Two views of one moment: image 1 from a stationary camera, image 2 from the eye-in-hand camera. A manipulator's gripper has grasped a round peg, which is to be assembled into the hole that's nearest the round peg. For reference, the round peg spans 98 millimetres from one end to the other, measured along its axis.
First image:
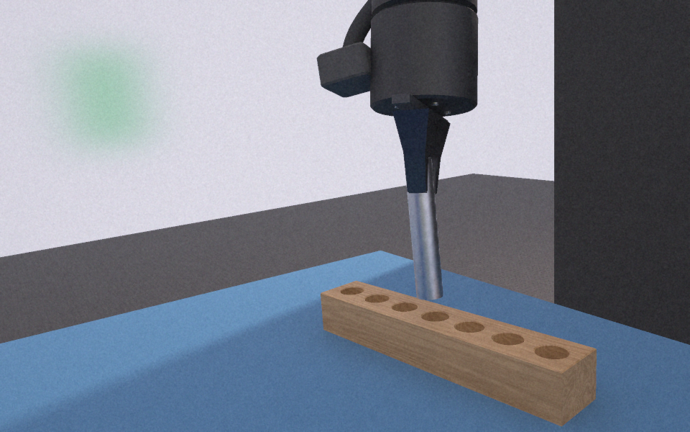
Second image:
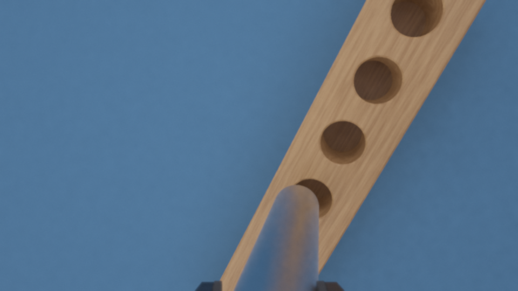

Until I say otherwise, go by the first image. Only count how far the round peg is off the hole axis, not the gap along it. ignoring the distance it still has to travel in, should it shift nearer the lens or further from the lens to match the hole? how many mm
further from the lens, 4.1 mm

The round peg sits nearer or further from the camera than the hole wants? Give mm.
Nearer, 4.1 mm.

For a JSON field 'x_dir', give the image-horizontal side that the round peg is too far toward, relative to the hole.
left

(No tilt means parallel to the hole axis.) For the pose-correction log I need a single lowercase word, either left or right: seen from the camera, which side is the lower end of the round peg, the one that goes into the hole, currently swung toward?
right

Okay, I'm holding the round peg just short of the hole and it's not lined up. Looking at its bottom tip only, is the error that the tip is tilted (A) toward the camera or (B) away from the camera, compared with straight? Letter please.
A

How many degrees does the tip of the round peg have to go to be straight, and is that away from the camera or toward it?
4°, away from the camera

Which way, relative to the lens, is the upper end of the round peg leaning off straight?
Away from the lens
